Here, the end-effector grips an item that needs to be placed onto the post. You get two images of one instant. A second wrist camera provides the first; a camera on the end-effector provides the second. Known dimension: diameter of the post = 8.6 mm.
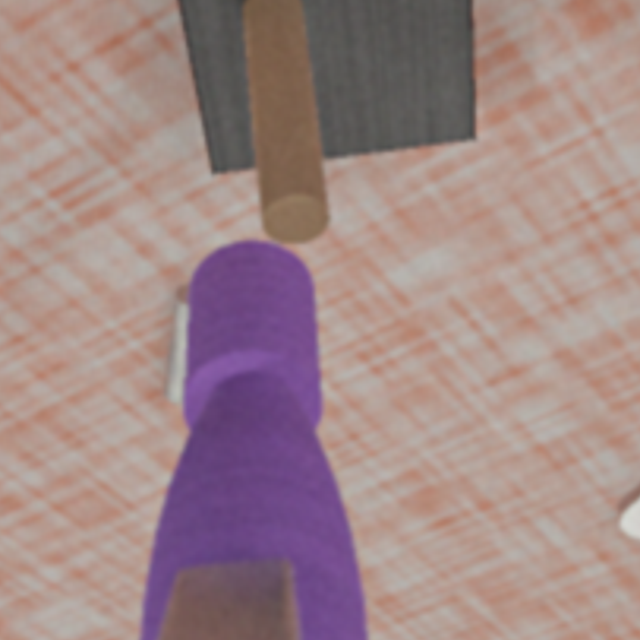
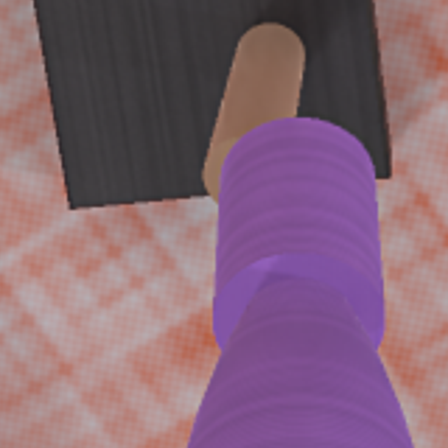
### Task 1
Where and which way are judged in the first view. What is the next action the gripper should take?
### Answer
Tilt the item's back end 2° to the right and 14° further from the camera, pivoting on its leading end. Move the item 6.1 mm to the right and 2.4 mm nearer to the camera. Then push it straight on.
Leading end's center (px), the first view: [251, 292]
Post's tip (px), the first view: [295, 220]
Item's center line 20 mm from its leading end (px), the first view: [252, 396]
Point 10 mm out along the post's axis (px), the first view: [302, 280]
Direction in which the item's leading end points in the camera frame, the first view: [0.01, -0.52, 0.85]
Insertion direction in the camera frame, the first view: [-0.05, -0.70, 0.71]
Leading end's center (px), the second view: [297, 181]
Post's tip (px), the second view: [244, 175]
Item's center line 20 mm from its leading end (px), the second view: [298, 308]
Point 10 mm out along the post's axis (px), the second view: [236, 211]
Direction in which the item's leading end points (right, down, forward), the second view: [0.01, -0.52, 0.85]
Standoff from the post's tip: 8.9 mm
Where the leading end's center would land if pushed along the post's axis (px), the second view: [302, 150]
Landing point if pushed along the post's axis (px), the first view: [247, 238]
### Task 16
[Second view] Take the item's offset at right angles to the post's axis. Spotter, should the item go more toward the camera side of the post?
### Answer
No
